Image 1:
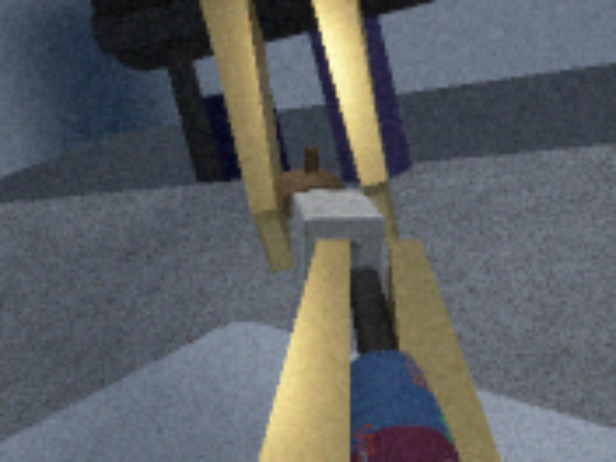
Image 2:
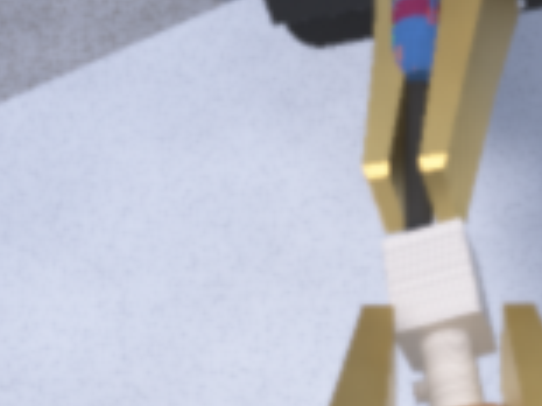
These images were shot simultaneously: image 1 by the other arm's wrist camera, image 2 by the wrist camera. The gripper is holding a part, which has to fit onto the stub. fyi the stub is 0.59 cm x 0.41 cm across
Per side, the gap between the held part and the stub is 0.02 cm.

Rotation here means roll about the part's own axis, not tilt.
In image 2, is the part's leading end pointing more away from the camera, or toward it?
Away
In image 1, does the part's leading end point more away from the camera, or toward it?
Toward
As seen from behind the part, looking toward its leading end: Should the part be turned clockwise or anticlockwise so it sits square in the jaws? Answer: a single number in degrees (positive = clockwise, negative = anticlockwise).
15
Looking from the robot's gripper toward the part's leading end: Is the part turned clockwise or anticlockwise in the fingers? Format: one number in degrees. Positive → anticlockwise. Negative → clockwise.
15
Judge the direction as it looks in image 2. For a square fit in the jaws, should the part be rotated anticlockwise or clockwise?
Clockwise
